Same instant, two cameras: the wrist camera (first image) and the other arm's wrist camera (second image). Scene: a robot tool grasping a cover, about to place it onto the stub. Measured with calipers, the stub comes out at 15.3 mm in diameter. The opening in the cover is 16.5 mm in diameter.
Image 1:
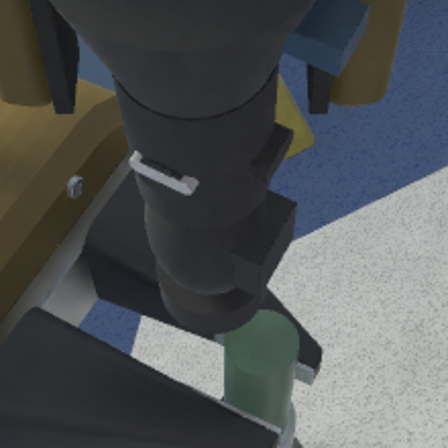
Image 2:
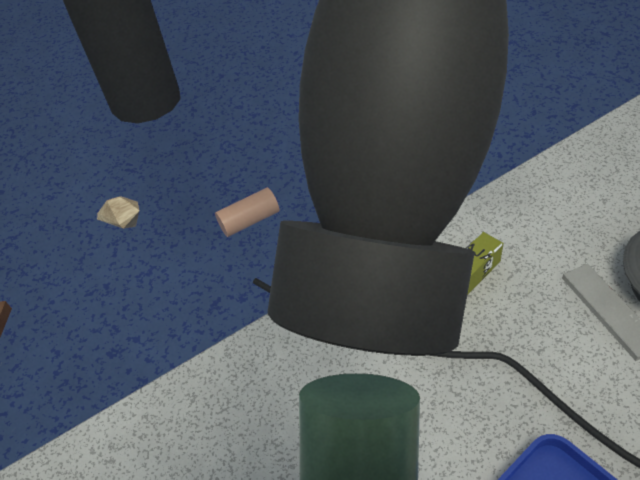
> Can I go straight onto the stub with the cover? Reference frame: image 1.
Not yet. Tilt the cover's back end 9.1° to the far side, pivoting on its leading end. Move the cover 9.8 mm right and 5.4 mm to the near side. Then guide it straight on.

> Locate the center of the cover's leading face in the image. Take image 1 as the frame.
x=213, y=285

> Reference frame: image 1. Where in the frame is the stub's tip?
x=261, y=341

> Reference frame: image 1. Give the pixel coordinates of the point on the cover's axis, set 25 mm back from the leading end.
x=208, y=223

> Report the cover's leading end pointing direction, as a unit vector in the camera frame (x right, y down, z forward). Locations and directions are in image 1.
[0.02, 0.28, 0.96]

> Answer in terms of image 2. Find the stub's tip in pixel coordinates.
x=359, y=394

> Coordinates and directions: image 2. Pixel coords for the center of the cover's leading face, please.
x=361, y=327

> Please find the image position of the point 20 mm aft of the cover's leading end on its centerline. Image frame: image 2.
x=391, y=139

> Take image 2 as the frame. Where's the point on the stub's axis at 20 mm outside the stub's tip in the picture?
x=360, y=238

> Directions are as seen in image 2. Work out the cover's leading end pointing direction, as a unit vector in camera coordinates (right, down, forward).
[-0.15, 0.98, 0.09]

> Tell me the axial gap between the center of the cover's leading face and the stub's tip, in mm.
12.0 mm

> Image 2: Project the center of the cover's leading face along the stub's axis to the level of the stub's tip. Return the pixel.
x=360, y=433

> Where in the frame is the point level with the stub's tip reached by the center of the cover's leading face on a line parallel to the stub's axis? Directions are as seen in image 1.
x=214, y=317

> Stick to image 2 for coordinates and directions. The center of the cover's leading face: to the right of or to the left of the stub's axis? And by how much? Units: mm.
Right, 0.2 mm

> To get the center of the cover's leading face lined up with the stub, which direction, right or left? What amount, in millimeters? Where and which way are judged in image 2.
Left, 0.2 mm
